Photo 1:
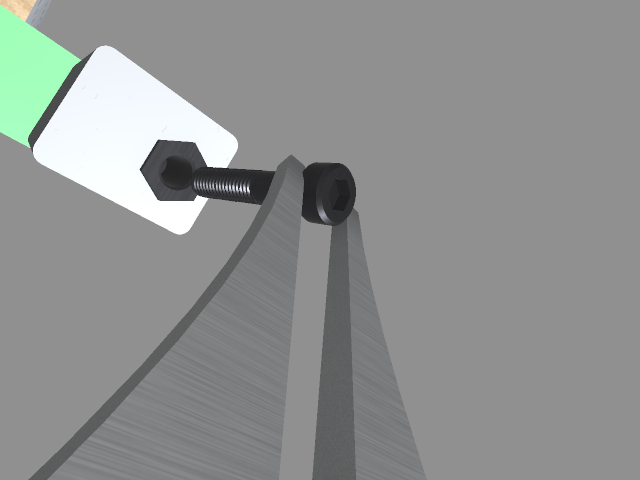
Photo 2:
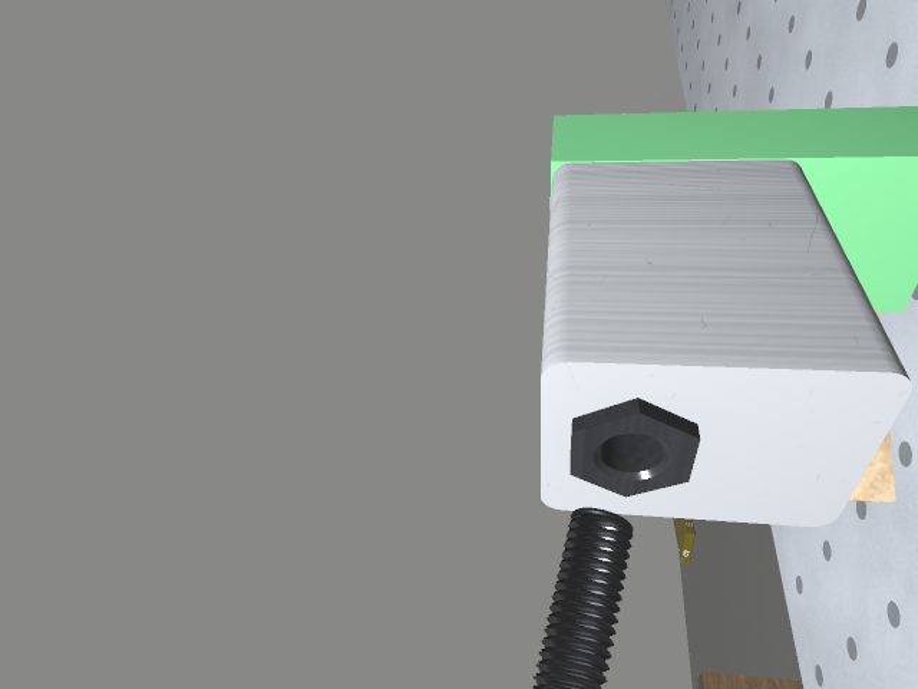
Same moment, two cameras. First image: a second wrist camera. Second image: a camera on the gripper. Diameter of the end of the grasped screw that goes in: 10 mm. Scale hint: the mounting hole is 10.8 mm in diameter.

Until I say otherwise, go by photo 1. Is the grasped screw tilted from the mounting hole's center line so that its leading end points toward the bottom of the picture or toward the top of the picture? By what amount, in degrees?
9° down
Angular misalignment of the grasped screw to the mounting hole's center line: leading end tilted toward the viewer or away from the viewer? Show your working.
Leading end at (203, 182)
50 mm back along its center line: (319, 193)
If it were straight, that would be at (274, 209)
The difference has a component of 40.8 px away from the viewer
At about 3.48 px/mm, that's 40.8 / 3.48 = 11.7 mm
Its rear end leans asin(11.7 / 50) = 14° that way, so its leading end points toward the viewer
So: Toward
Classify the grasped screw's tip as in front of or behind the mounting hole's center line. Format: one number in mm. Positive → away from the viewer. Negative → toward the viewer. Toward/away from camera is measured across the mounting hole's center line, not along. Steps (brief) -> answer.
Photo 1: leading end at (203, 182), mounting hole at (177, 171)
Photo 2: leading end at (602, 520), mounting hole at (631, 458)
Let g be the gap along the axis, d the offset away from photo 1's camera, and s the offset downward in photo 1
s ≈ 0.2 mm
In photo 1 it looks 8.4 mm out along the axis: 0.29 g + 0.96 d = 8.4
In photo 2 it looks 9.5 mm out along the axis: 0.8 g + 0.03 d - 0.6 s = 9.5
Solving: g = 11.8 mm, d = 5.2 mm
So: 5.2
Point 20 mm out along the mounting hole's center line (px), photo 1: (196, 178)
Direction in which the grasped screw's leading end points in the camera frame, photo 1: [-0.76, -0.14, 0.64]
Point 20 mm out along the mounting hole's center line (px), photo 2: (640, 569)
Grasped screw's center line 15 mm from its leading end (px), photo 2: (582, 618)
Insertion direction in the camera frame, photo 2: [0.13, -0.68, 0.72]
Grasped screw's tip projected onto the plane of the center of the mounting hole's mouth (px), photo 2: (600, 459)
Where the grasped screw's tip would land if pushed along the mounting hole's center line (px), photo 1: (191, 177)
